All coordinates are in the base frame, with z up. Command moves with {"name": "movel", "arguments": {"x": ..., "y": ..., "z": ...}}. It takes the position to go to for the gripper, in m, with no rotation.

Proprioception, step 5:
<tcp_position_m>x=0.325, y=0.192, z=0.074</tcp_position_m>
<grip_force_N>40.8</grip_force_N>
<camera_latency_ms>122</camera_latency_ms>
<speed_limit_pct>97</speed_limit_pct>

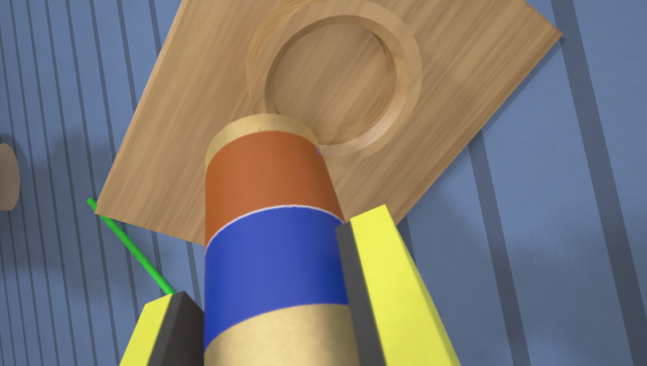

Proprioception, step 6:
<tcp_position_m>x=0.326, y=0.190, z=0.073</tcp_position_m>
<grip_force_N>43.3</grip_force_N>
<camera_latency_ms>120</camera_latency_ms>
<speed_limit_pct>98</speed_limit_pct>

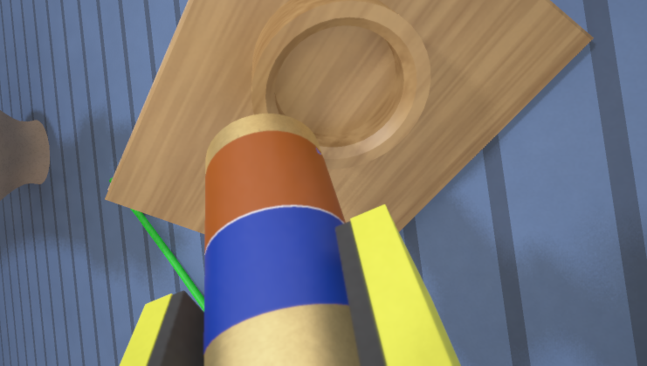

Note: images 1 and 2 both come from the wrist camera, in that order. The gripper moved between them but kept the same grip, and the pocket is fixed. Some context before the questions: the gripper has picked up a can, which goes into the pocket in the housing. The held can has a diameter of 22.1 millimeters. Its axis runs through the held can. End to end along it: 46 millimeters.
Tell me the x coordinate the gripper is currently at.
0.326 m
